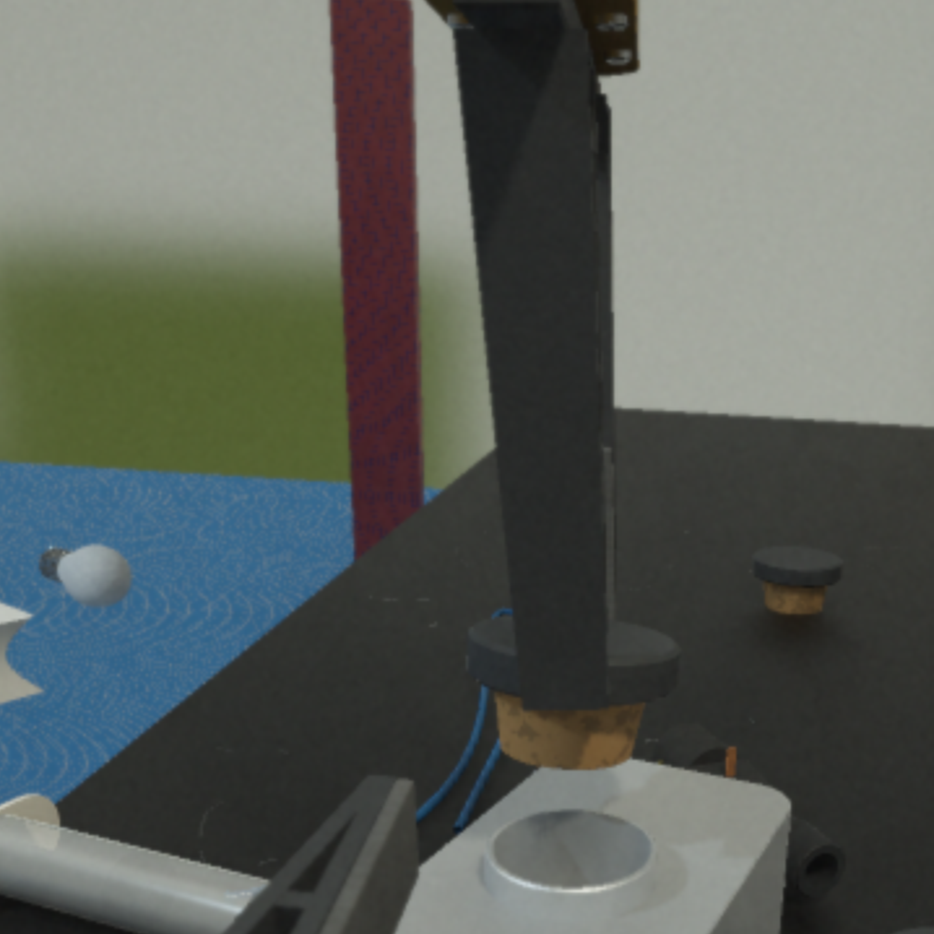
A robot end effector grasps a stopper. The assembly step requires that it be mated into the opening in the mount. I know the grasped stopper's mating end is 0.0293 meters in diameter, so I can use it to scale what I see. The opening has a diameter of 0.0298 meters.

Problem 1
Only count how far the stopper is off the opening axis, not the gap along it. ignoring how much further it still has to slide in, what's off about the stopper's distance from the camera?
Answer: it's too far

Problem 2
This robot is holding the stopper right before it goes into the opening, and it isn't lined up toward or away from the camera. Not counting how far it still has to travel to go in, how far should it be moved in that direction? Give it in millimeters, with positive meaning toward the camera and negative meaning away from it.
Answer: +17.1 mm

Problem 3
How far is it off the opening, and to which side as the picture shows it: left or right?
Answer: 1.6 mm to the left

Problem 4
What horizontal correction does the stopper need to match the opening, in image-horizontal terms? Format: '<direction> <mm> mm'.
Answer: right 1.6 mm

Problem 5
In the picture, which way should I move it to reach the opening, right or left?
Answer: right

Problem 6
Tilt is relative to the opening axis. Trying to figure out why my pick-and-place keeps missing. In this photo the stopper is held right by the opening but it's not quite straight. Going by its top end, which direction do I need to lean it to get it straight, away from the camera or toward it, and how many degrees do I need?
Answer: Toward the camera, 6.1°

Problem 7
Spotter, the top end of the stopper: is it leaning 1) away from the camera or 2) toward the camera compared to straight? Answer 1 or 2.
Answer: 1

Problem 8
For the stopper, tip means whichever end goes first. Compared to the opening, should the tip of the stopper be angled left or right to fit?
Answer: Right.

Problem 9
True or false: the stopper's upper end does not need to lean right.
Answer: true
